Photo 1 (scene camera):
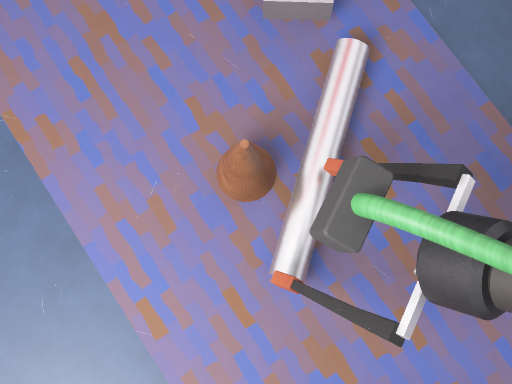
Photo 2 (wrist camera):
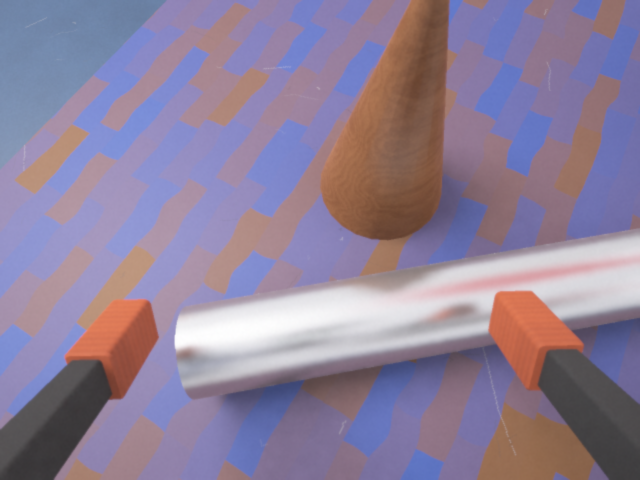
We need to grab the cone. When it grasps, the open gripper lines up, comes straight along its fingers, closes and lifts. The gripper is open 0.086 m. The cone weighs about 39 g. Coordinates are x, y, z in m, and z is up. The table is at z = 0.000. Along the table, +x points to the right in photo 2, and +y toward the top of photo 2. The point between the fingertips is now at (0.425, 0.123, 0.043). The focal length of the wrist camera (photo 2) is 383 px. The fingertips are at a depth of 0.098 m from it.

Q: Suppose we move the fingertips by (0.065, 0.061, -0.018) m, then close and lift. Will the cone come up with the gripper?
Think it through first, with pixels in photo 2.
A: Open fingertips: (383, 156) and (624, 150)
Their height above the table: 0.025 m
Way in: a finger hits the cone at (392, 151).
Answer: No
